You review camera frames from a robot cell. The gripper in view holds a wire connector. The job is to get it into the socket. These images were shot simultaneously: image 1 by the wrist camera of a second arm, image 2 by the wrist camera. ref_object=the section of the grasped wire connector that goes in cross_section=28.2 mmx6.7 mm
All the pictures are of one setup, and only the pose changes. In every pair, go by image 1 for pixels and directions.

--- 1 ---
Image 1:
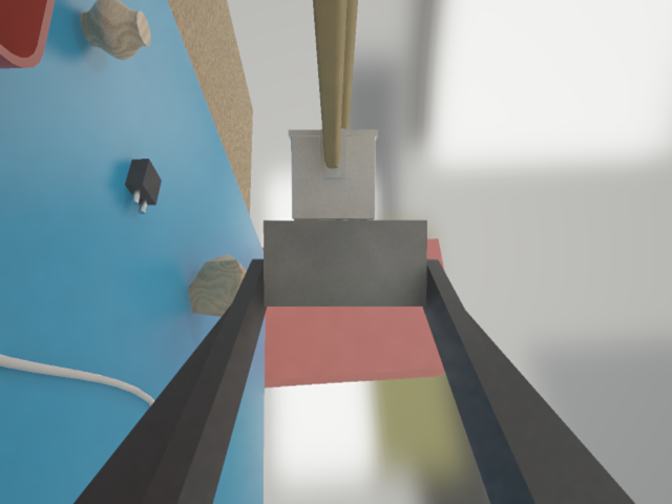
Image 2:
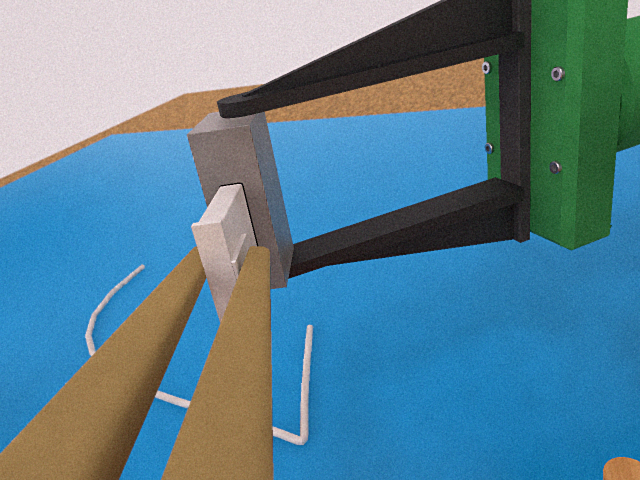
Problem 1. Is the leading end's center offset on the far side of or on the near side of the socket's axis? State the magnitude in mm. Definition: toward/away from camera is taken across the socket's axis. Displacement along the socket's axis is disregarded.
0.0 mm
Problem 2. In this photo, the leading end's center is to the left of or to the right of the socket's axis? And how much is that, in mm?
0.1 mm right
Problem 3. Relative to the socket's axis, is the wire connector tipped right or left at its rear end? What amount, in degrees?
0°
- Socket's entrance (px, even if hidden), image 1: [333, 220]
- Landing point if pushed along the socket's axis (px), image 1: [333, 220]

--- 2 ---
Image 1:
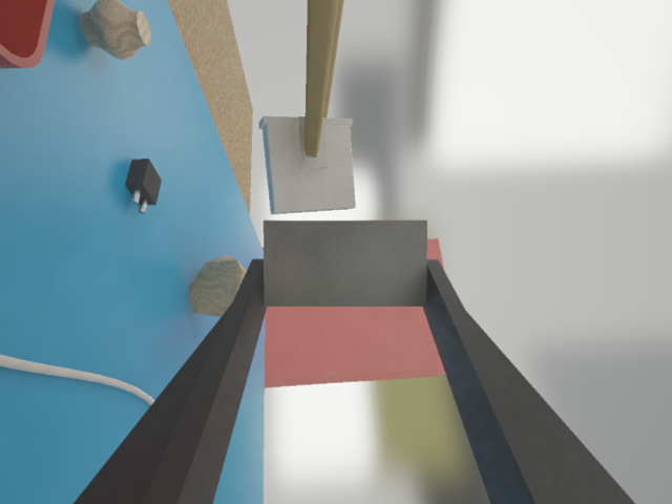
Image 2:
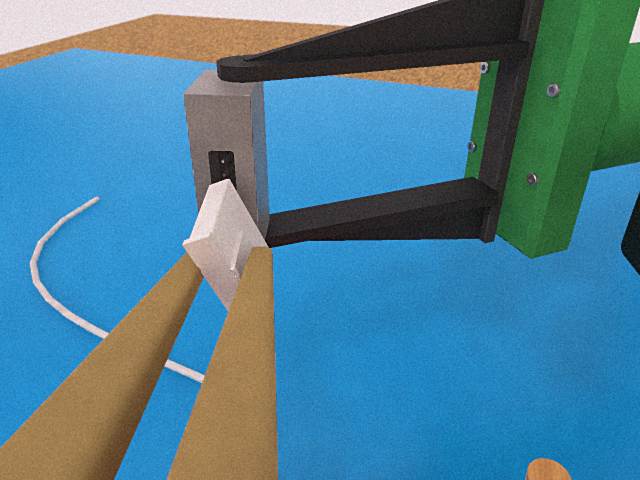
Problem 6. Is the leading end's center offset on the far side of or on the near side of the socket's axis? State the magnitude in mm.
4.7 mm to the near side
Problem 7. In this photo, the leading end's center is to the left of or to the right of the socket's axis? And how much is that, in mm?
6.3 mm left
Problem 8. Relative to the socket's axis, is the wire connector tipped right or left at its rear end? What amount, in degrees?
5° left
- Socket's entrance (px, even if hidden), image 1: [333, 220]
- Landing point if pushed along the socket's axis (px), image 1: [314, 220]

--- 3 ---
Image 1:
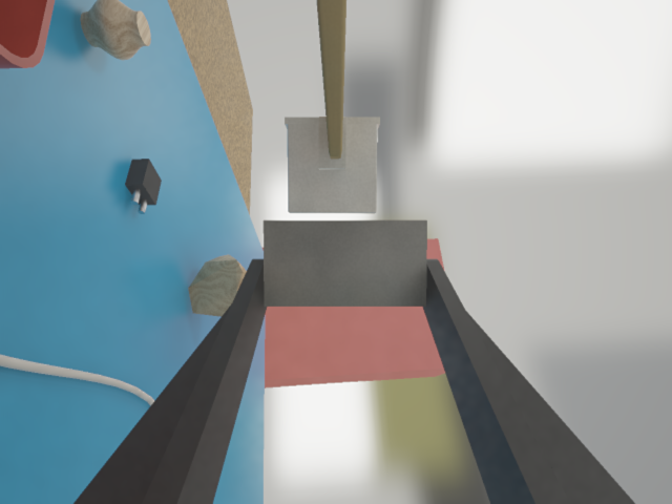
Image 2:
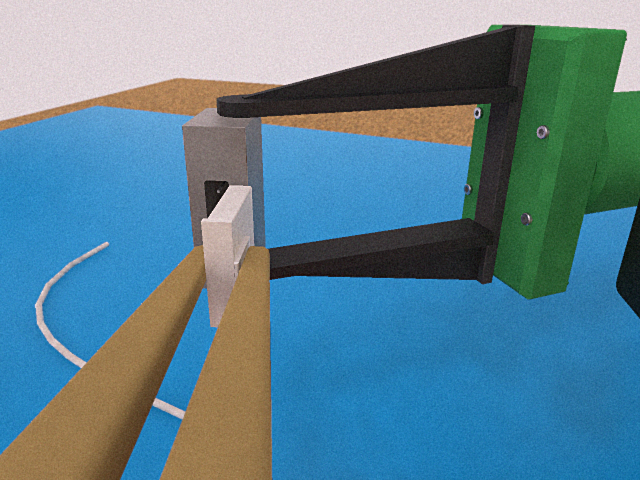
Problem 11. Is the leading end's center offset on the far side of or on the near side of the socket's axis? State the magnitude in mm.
7.5 mm to the near side
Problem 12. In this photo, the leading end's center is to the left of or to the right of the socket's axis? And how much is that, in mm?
0.2 mm left
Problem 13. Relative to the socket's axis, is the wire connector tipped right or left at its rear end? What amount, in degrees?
0°
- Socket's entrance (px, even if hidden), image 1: [333, 220]
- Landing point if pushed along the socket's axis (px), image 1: [332, 220]
